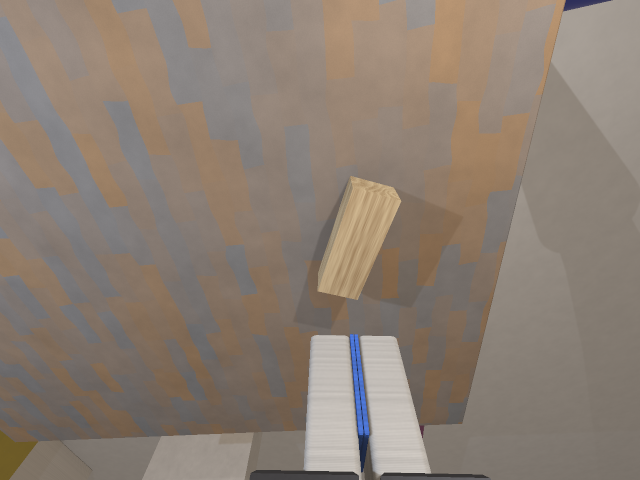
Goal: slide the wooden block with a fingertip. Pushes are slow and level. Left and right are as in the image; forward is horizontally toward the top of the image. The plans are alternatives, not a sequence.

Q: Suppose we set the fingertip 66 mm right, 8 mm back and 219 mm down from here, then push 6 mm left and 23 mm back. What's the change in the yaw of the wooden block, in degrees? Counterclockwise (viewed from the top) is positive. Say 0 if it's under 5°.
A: 0

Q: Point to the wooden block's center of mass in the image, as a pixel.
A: (354, 241)

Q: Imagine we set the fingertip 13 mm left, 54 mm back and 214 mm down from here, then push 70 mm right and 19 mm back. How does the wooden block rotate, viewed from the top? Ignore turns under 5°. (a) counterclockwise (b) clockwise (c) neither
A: b

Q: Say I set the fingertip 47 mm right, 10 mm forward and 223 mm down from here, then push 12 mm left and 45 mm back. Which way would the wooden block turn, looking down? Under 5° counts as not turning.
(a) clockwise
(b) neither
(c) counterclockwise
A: b

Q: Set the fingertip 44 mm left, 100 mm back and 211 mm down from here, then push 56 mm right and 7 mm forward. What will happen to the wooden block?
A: It slides, and turns counterclockwise by about 20° (seen from above).

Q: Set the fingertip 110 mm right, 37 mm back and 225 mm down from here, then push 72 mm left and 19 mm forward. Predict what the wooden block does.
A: It slides, and turns counterclockwise by about 25° (seen from above).

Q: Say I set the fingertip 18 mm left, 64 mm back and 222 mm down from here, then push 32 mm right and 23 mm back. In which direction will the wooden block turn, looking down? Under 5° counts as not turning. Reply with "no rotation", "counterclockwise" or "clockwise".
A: counterclockwise
